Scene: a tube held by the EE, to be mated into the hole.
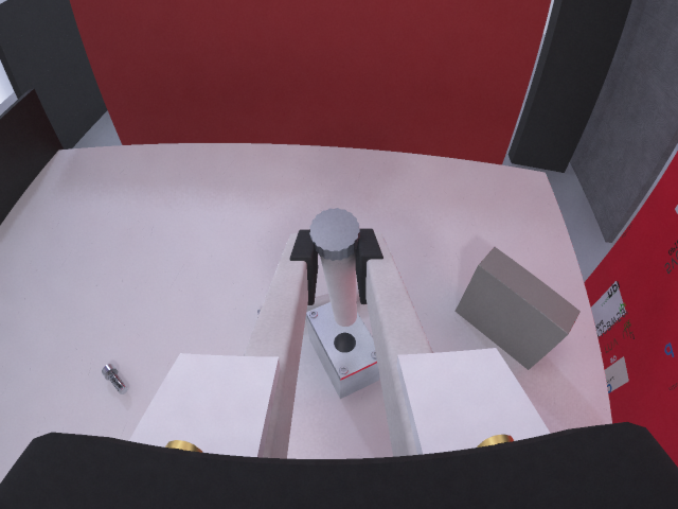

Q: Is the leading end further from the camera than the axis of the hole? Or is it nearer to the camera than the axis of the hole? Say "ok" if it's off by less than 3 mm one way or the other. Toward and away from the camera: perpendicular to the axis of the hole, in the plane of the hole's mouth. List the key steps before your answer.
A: Leading end at (345, 316), hole at (344, 342)
Gap along the axis ≈ 44.7 mm
Pushed straight in, it lands at (344, 344)
Its miss has a component of 1.5 px nearer to the camera
Scale that way ≈ 1.2 px/mm
Offset = 1.5 / 1.2 = 1.2 mm
Answer: ok
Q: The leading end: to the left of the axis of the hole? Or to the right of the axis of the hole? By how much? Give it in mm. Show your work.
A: Leading end at (345, 316), hole at (344, 342)
Gap along the axis ≈ 44.7 mm
Pushed straight in, it lands at (344, 344)
Its miss has a component of 0.1 px to the right
Scale that way ≈ 1.33 px/mm
Offset = 0.1 / 1.33 = 0.1 mm
Answer: Right, 0.1 mm
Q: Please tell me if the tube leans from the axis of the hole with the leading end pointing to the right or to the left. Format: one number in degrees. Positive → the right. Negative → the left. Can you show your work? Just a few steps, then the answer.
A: Leading end at (345, 316)
50 mm back along its center line: (342, 289)
If it were straight, that would be at (346, 271)
The difference has a component of 4.0 px to the left
At about 1.9 px/mm, that's 4.0 / 1.9 = 2.1 mm
Its top leans asin(2.1 / 50) = 2° that way, so its leading end points to the right
Answer: 2
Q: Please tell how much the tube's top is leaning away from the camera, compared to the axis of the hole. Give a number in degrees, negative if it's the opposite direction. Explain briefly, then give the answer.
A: If it were straight, the tube would be seen about 28° from end-on
It's seen about 16° from end-on
Its top leans 28 - 16 = 12° nearer to the camera, so its leading end points further from the camera
Answer: -12
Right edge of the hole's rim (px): (355, 342)
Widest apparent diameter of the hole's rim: 22 px
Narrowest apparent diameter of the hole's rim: 20 px
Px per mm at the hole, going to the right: 1.3
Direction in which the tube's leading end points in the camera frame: [0.05, 0.44, 0.90]
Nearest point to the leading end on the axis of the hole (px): (345, 314)
